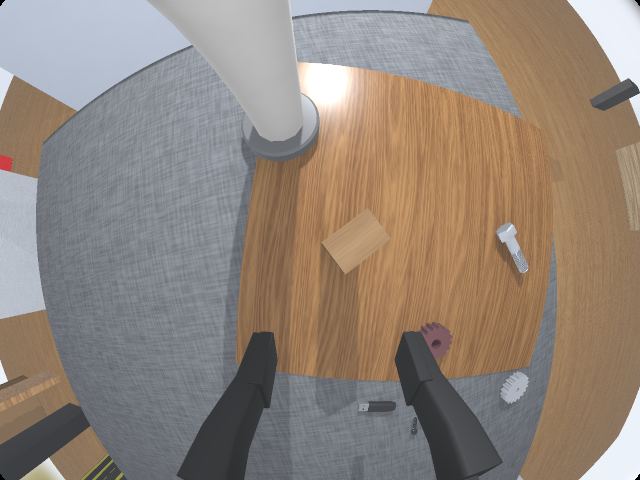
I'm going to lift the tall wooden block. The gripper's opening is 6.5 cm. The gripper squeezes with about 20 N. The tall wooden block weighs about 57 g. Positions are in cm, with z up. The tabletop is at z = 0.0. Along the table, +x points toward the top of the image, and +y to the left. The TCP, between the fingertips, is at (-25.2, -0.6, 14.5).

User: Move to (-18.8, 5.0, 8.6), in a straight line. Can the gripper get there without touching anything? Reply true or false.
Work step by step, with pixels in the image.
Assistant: Path of the gripper's tip: (338, 348) to (257, 231)
Height above the table: 14.5 cm to 8.6 cm
After 4.9 cm, a finger hits the tall wooden block at (348, 269).
Answer: false

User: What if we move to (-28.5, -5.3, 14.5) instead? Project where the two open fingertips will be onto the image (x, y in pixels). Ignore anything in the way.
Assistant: (361, 397) and (461, 383)

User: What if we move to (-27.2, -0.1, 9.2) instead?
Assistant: (282, 343) and (369, 343)

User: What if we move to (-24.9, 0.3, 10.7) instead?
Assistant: (272, 319) and (368, 321)

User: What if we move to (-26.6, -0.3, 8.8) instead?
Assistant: (285, 333) and (371, 334)

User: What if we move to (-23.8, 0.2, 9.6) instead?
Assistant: (275, 301) and (367, 302)

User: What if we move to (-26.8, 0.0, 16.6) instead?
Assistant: (257, 391) and (394, 391)

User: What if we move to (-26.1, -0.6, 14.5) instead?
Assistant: (276, 361) and (396, 360)
